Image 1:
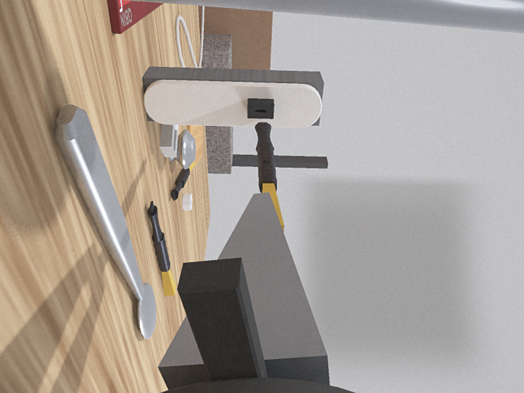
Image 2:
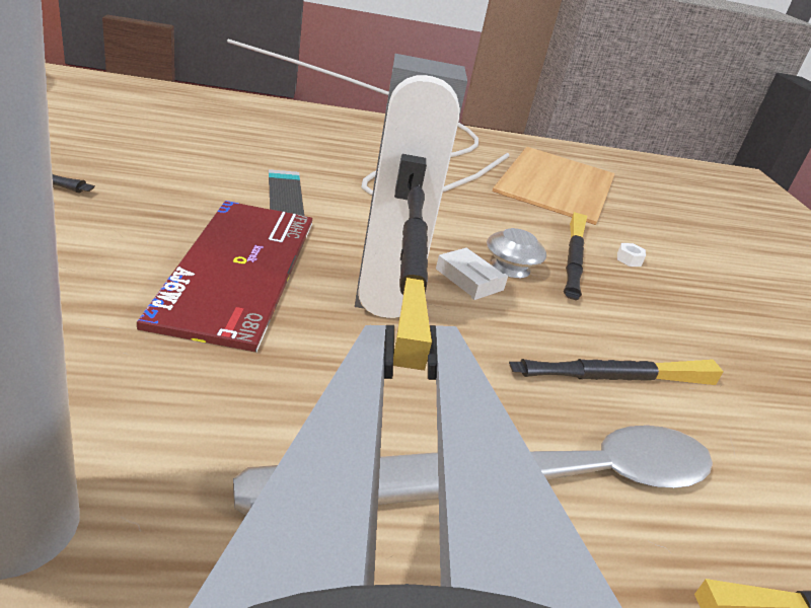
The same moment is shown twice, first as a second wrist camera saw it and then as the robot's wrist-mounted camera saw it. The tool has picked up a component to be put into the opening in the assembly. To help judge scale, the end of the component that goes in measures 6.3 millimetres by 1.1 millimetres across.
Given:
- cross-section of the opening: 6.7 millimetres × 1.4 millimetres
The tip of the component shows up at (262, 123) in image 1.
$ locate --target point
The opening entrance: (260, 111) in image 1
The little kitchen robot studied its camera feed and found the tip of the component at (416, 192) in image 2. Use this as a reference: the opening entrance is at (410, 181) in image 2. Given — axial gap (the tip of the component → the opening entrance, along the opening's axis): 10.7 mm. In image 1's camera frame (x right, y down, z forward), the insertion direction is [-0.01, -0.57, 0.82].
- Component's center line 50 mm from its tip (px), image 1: (266, 172)
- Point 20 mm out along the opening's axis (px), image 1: (260, 127)
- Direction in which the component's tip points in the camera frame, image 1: [-0.03, -0.56, 0.83]
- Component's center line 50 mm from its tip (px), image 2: (414, 264)
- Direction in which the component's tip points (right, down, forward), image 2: [0.03, -0.53, 0.85]
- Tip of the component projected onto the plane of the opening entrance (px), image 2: (416, 179)
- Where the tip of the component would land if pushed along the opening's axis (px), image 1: (262, 114)

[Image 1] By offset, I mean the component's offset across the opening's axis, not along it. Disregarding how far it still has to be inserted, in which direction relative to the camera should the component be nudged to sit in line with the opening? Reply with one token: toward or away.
toward

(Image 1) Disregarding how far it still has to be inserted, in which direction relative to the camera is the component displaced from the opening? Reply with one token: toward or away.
away

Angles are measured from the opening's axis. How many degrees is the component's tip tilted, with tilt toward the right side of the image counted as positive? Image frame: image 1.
-2°

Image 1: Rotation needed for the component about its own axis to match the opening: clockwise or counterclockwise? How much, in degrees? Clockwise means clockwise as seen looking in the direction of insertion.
Clockwise, 1 degree

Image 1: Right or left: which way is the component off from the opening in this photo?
It's off to the right.

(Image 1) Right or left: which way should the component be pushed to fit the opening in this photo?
It should be pushed to the left.

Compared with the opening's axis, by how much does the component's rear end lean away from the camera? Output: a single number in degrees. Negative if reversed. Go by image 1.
-1

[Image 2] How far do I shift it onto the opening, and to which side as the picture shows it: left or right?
2.1 mm to the left

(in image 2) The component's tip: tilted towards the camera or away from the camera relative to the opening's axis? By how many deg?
Away, 2 degrees

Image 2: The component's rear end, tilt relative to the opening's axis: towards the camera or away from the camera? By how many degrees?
Towards, 2 degrees
